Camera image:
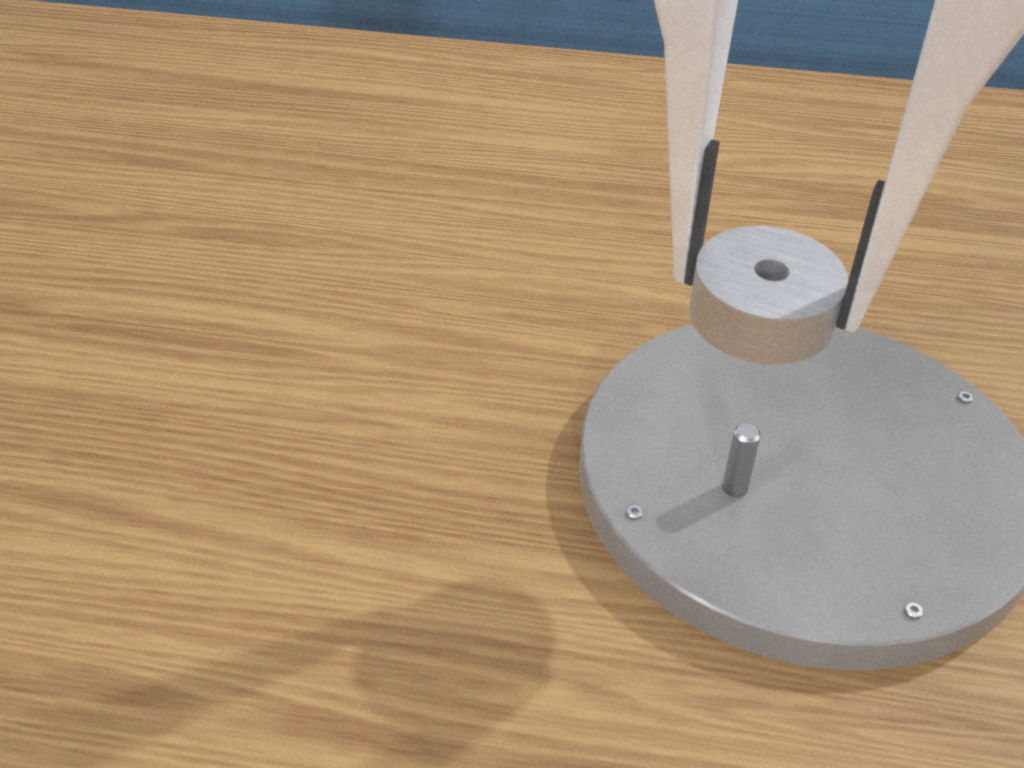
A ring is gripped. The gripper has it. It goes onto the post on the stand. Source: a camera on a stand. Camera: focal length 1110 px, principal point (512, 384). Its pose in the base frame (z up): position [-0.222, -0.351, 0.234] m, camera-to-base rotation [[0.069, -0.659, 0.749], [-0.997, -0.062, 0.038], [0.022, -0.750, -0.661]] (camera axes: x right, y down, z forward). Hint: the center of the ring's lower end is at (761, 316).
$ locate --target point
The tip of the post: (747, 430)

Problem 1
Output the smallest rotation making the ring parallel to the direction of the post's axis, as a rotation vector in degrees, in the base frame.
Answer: [0, 3, 0]
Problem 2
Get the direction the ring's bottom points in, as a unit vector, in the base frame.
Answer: [0.05, 0.00, -1.00]
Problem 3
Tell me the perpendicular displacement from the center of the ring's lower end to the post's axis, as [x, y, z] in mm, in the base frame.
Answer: [-0.8, -2.7, 0.0]
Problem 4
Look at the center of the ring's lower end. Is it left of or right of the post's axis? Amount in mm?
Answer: 2.8 mm left
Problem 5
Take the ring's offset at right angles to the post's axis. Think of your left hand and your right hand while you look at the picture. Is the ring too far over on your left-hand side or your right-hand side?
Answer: It's too far over on the left-hand side.
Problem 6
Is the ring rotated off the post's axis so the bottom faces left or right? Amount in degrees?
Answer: 1 degree left
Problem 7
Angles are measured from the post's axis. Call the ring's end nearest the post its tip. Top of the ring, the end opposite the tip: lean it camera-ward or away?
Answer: Away
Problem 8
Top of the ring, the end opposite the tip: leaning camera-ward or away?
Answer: Camera-ward
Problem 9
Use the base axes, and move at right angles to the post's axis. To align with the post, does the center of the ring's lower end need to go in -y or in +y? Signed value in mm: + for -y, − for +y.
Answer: 2.7
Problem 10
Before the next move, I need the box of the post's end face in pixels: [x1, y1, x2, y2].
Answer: [737, 423, 758, 438]
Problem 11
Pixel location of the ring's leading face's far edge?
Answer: (770, 273)
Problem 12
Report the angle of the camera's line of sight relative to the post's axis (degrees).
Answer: 48
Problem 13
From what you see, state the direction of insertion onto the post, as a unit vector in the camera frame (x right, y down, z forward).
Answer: [-0.02, 0.75, 0.66]
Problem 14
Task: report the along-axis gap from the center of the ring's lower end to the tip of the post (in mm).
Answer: 37.1
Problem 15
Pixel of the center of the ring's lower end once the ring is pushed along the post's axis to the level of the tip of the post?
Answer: (737, 428)
